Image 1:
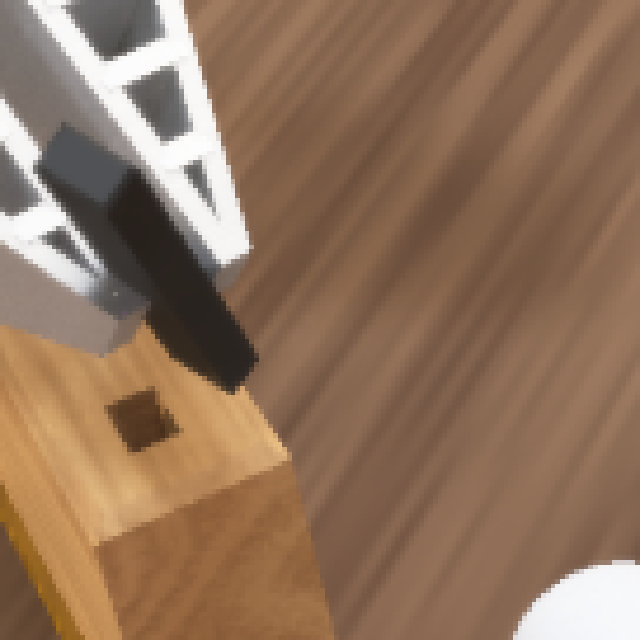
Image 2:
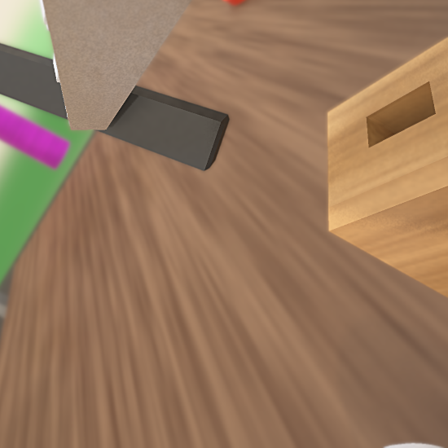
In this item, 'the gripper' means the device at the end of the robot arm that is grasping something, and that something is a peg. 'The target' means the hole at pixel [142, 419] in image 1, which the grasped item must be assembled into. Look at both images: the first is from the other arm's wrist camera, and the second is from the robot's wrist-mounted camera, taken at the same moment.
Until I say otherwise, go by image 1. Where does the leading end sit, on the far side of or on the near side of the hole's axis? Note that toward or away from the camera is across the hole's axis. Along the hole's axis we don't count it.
Near side

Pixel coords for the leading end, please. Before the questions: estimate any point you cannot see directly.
(216, 359)

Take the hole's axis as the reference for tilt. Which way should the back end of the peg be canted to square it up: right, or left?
It should be canted right.

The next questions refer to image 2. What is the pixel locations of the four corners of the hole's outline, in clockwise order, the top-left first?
(366, 117), (429, 81), (435, 113), (368, 148)

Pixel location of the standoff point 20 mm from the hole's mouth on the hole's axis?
(256, 32)

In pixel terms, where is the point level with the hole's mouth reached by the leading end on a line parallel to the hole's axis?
(312, 195)

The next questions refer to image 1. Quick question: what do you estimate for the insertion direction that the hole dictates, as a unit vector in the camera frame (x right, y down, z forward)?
[0.08, 0.79, 0.61]

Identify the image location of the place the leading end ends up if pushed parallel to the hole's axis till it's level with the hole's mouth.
(245, 470)

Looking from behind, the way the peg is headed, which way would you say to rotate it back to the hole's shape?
Clockwise.

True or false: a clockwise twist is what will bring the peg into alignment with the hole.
True

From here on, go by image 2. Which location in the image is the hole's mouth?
(398, 115)

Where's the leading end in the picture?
(219, 143)

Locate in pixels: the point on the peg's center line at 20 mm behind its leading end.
(85, 97)

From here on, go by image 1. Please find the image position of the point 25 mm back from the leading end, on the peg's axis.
(160, 278)

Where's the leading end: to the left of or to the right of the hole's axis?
Right

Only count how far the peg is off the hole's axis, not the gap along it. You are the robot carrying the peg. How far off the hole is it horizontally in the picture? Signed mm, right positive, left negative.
+8.2 mm

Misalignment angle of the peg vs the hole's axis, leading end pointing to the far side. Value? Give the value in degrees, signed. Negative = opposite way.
31

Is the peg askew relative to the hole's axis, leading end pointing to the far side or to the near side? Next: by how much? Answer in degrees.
Far side, 31 deg

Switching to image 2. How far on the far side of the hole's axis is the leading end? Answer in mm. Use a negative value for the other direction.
3.0

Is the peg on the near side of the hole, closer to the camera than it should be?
No
